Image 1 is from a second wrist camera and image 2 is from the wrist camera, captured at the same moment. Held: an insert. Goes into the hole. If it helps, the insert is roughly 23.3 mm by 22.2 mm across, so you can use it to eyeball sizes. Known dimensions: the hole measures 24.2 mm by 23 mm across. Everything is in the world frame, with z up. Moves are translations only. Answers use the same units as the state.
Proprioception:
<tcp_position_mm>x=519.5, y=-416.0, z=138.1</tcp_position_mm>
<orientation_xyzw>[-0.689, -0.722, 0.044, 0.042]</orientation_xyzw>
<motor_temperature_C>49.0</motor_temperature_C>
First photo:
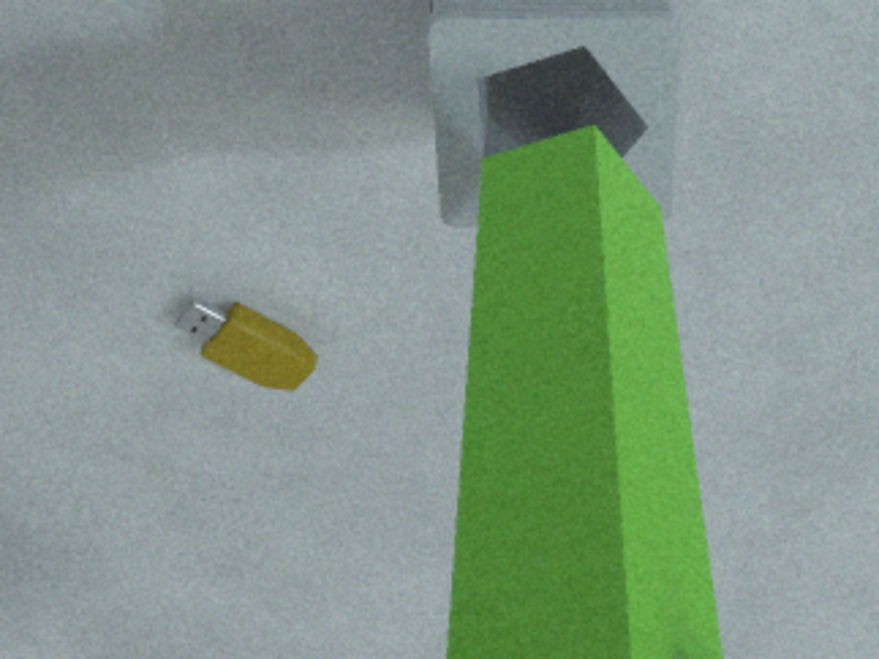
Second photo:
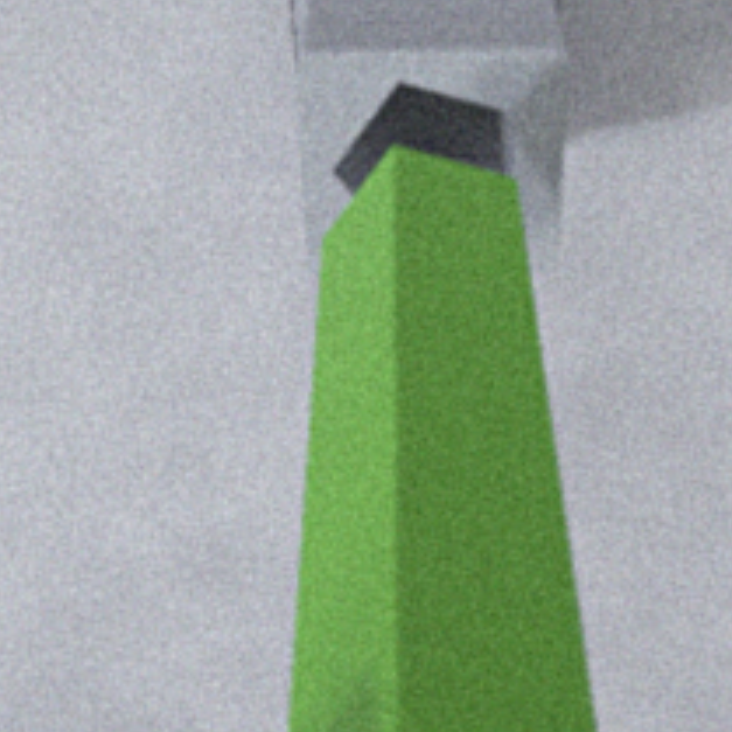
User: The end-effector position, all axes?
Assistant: x=519.5, y=-416.0, z=138.1
